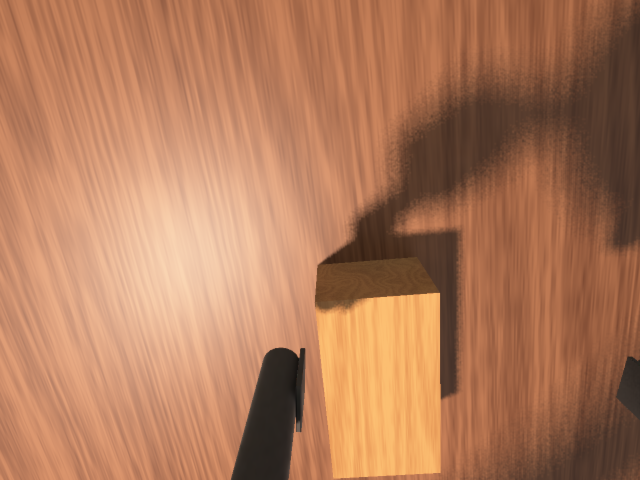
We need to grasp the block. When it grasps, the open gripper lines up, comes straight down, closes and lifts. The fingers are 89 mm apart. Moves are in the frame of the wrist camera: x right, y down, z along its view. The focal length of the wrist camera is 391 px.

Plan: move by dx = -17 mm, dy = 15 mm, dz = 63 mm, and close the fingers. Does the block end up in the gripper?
Yes.

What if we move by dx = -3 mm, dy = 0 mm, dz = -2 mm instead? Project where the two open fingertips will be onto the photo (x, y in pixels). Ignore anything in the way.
(293, 371) and (615, 379)

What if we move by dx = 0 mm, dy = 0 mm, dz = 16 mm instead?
(307, 352) and (583, 359)

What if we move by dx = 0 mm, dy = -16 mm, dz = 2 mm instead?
(305, 312) and (615, 319)

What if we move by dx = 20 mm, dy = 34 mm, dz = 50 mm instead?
(358, 412) and (576, 418)

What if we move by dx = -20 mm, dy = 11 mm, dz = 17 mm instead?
(247, 384) and (519, 391)

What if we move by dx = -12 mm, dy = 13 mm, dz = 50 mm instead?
(280, 360) and (497, 366)
